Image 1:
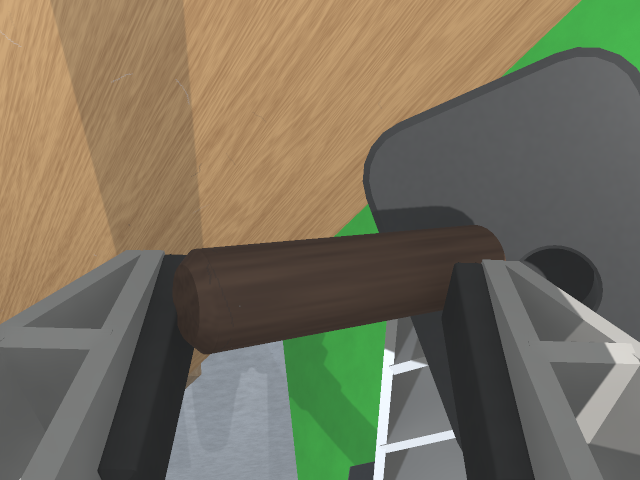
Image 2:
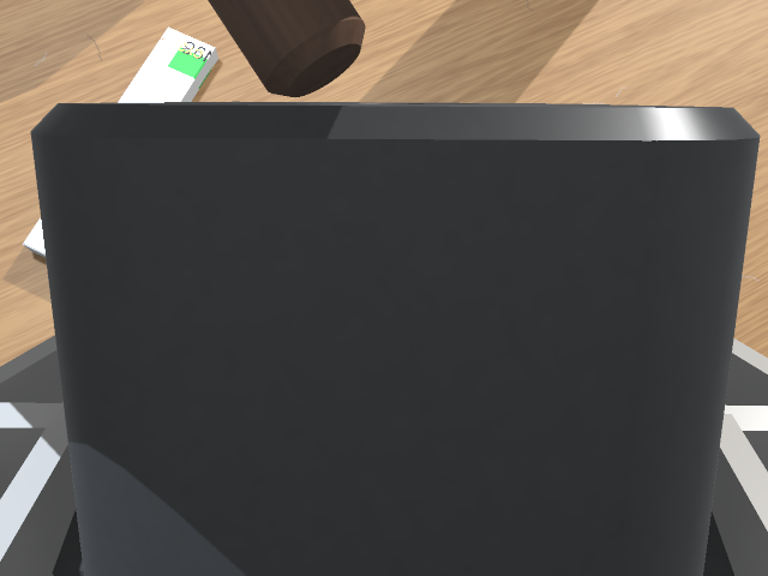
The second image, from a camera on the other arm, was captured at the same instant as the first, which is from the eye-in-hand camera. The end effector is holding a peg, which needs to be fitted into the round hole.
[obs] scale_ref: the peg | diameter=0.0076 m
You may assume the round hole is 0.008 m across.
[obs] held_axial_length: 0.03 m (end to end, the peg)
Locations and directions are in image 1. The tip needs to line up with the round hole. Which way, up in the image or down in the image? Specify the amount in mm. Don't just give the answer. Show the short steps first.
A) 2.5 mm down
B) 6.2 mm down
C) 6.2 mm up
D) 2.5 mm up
Tip at [483, 262], round hole at [554, 288]
Gap along the axis ≈ 2.0 mm
Pushed straight in, it lands at [485, 259]
Its miss has a component of 24.8 px up in the image
Scale that way ≈ 9.88 px/mm
Offset = 24.8 / 9.88 = 2.5 mm
Final answer: A

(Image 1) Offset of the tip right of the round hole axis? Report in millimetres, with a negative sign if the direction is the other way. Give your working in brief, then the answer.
Tip at [483, 262], round hole at [554, 288]
Gap along the axis ≈ 2.0 mm
Pushed straight in, it lands at [485, 259]
Its miss has a component of 70.3 px left
Scale that way ≈ 10.49 px/mm
Offset = 70.3 / 10.49 = 6.7 mm
Final answer: -6.7

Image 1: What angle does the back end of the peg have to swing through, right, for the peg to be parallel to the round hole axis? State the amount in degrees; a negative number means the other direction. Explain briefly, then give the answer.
Tip at [483, 262]
30 mm back along its center line: [188, 303]
If it were straight, that would be at [414, 348]
The difference has a component of 262.4 px left
At about 14.81 px/mm, that's 262.4 / 14.81 = 17.7 mm
Its back end leans asin(17.7 / 30) = 36° that way, so its tip points right
Final answer: 36
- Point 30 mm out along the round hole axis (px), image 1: [550, 398]
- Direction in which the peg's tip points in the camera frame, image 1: [0.84, -0.07, 0.54]
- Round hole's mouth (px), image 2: [407, 103]
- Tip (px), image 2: [324, 71]
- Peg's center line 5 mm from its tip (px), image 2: [282, 6]
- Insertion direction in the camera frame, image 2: [-0.01, 0.97, 0.25]
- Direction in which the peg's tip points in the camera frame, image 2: [0.55, 0.84, 0.00]
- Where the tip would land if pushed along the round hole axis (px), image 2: [325, 102]
